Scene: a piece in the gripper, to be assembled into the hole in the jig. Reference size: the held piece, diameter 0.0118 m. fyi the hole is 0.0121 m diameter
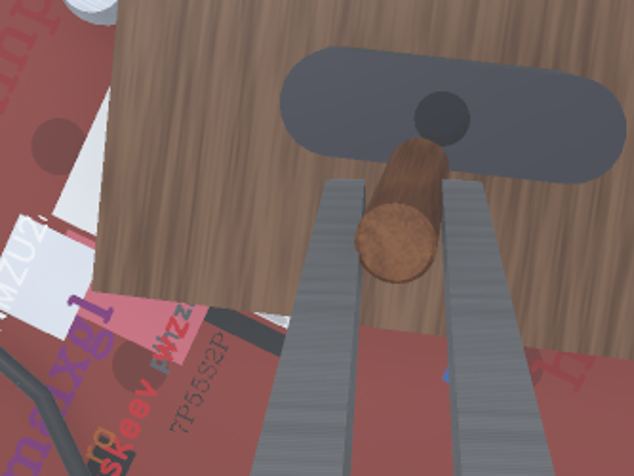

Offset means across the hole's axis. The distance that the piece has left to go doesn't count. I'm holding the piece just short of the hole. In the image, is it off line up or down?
down

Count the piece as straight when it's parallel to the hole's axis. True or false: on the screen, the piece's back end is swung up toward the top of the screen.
False

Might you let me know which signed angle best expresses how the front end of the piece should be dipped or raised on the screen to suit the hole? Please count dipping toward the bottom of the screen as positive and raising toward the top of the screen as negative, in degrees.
+3°

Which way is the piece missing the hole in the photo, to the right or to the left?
It's missing it to the left.

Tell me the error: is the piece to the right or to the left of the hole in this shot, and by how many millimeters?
To the left, 5.8 millimeters

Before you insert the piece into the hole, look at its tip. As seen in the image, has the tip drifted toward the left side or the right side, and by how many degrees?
The right side, 6 degrees
